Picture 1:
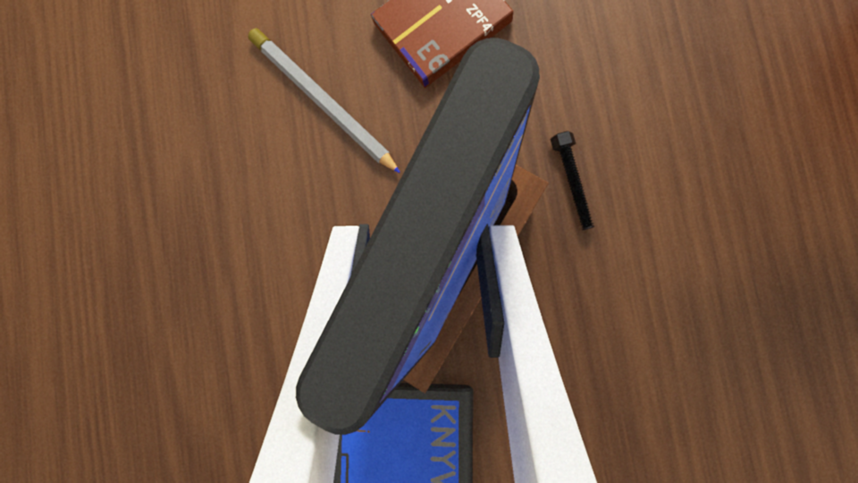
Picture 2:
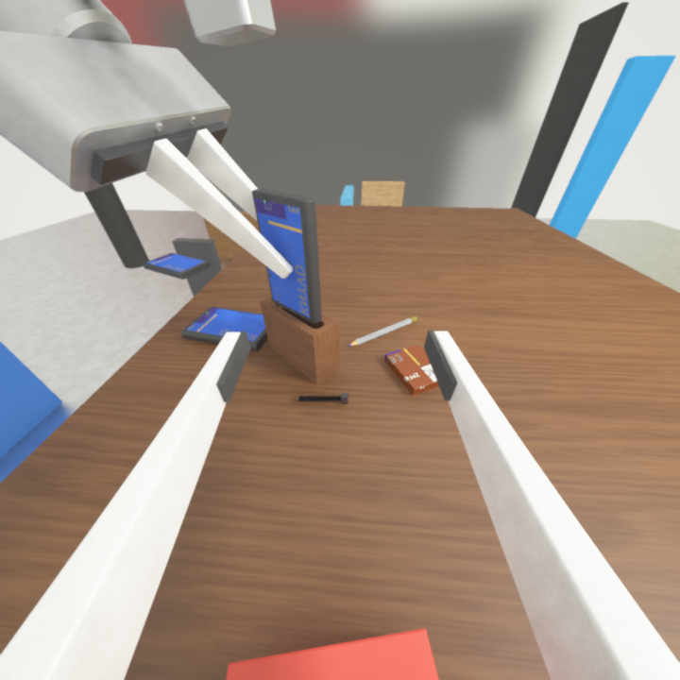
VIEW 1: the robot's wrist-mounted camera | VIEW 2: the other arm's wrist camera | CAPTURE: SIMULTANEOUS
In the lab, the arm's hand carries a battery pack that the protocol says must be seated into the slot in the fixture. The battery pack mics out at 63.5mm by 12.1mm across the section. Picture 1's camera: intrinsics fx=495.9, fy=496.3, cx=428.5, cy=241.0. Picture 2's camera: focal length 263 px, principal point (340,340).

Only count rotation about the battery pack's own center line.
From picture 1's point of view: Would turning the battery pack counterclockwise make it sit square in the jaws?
Yes
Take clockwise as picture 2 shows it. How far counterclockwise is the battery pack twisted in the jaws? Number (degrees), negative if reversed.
-27
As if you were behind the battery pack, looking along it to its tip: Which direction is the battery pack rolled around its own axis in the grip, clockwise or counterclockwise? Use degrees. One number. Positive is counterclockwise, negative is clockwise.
-27
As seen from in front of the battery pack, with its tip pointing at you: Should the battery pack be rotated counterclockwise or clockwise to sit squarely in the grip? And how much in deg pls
27° clockwise
